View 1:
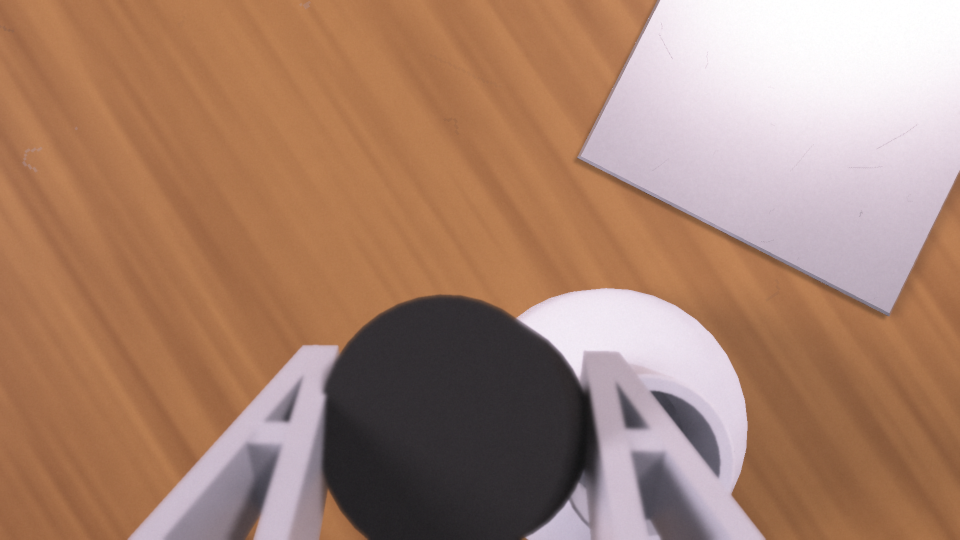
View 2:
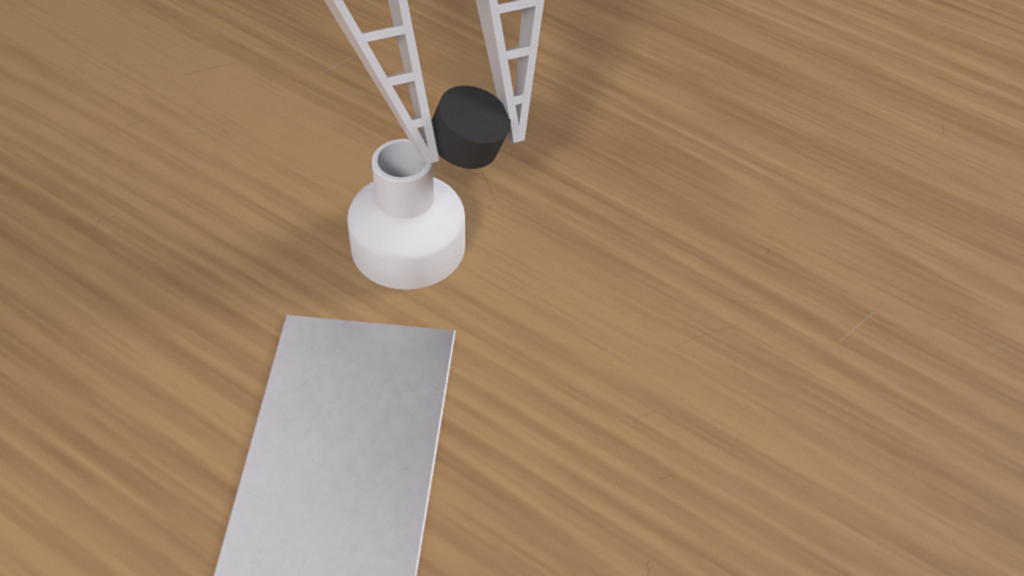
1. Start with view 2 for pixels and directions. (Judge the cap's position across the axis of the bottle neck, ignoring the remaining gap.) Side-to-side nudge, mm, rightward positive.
-21 mm
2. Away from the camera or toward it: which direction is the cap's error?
Away from the camera.
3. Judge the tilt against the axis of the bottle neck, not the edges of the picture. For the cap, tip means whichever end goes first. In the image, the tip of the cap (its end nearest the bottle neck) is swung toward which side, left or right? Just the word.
left
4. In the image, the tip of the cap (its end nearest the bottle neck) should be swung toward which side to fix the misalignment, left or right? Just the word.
right
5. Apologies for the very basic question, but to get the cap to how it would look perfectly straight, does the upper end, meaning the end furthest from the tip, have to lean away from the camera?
Yes
